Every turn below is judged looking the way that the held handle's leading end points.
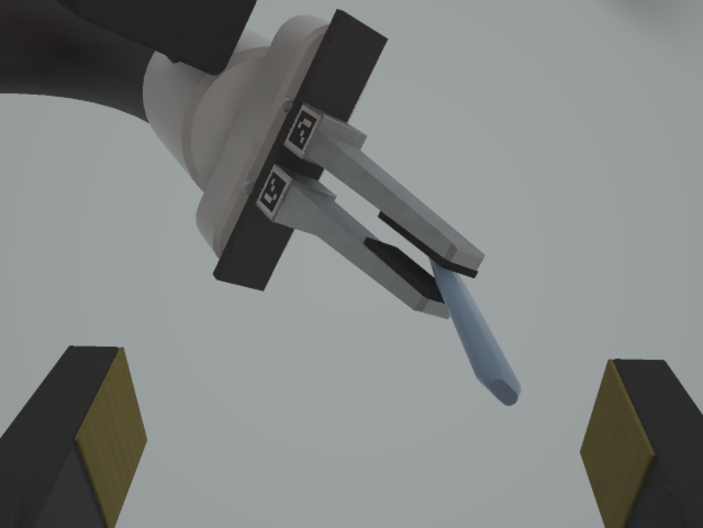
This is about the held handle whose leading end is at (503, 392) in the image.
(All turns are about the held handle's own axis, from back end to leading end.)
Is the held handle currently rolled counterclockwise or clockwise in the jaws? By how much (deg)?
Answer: 20° counterclockwise
